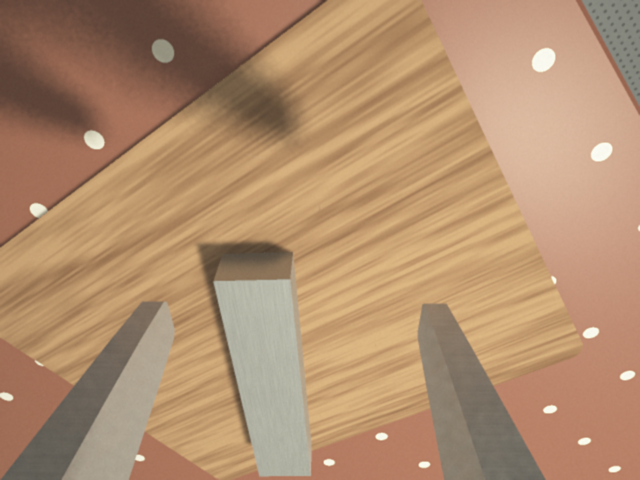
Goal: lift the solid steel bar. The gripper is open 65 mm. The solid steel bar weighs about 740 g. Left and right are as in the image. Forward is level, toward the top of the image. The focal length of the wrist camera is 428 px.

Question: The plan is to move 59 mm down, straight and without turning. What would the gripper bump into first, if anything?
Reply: Nothing

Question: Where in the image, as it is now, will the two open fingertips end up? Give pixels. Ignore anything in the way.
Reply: [218, 204] and [391, 205]
